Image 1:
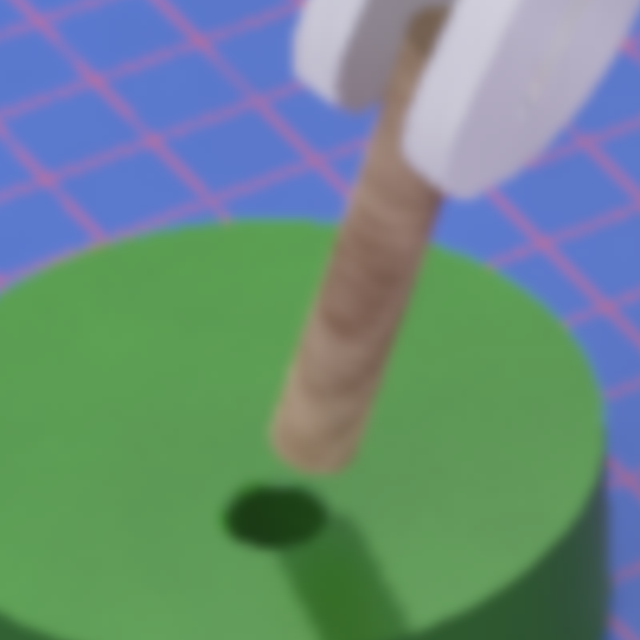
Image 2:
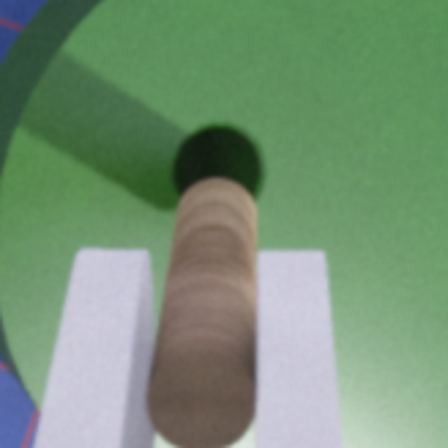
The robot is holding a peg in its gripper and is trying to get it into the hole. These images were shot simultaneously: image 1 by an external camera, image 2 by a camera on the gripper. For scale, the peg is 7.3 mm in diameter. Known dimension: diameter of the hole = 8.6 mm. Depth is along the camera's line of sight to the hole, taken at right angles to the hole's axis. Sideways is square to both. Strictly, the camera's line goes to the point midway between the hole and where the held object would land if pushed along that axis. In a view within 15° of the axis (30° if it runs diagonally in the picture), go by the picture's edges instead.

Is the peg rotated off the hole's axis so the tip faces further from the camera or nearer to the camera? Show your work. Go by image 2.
Tip at (216, 218)
30 mm back along its center line: (208, 320)
If it were straight, that would be at (332, 291)
The difference has a component of 85.4 px nearer to the camera
At about 12.41 px/mm, that's 85.4 / 12.41 = 6.9 mm
Its rear end leans asin(6.9 / 30) = 13° that way, so its tip points further from the camera
Answer: further
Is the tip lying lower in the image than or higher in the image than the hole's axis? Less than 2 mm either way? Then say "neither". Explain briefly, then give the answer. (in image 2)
Tip at (216, 218), hole at (218, 172)
Gap along the axis ≈ 6.7 mm
Pushed straight in, it lands at (196, 205)
Its miss has a component of 39.9 px toward the bottom of the picture
Scale that way ≈ 10.83 px/mm
Offset = 39.9 / 10.83 = 3.7 mm
Answer: lower
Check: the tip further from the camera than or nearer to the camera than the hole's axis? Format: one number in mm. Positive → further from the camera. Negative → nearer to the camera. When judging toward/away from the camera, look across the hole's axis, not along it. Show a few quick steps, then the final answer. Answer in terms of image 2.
Image 2: tip at (216, 218), hole at (218, 172)
Image 1: tip at (314, 441), hole at (275, 513)
Let g be the gap along the axis, d the offset away from image 2's camera, and s the offset downward in image 2
s ≈ 3.7 mm
In image 2 it looks 1.8 mm out along the axis: 0.33 g + 0.94 d - 0.03 s = 1.8
In image 1 it looks 5.7 mm out along the axis: 0.78 g + 0.61 d + 0.17 s = 5.7
Solving: g = 6.8 mm, d = -0.3 mm
Answer: -0.3
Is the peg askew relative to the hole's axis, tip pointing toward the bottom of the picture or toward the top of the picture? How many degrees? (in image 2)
up, 12°
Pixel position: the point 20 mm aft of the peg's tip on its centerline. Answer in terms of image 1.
(370, 277)
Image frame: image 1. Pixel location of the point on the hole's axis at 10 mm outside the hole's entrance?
(267, 418)
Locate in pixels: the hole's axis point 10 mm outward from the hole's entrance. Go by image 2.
(251, 190)
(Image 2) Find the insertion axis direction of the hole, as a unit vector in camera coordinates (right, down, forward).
[-0.30, -0.26, 0.92]
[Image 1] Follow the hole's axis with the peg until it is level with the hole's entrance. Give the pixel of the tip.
(318, 505)
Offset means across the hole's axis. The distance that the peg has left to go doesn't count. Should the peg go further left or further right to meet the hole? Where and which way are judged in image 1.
left
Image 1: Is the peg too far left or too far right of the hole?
right
